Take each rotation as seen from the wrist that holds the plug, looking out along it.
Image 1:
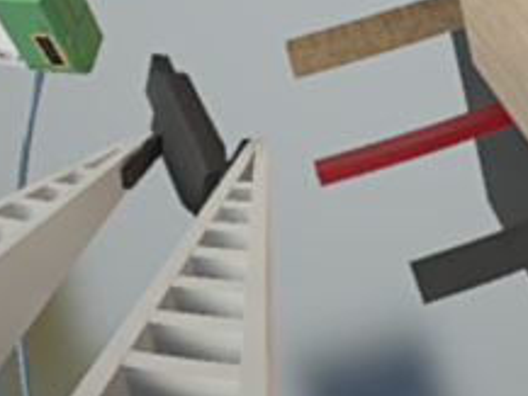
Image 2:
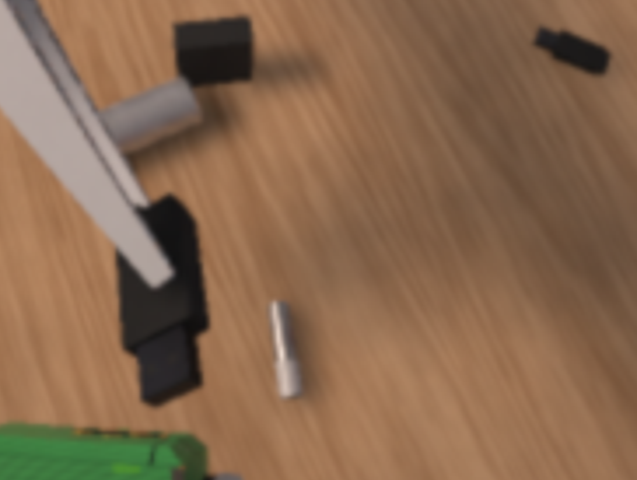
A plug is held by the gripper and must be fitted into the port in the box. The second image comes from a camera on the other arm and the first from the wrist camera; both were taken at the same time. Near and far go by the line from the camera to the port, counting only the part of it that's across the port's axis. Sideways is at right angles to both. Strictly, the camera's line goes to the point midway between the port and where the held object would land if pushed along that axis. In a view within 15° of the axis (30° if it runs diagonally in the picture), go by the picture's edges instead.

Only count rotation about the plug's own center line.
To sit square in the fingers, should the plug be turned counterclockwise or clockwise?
counterclockwise

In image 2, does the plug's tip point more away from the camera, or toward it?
toward

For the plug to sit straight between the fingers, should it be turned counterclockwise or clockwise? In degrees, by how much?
22 degrees counterclockwise
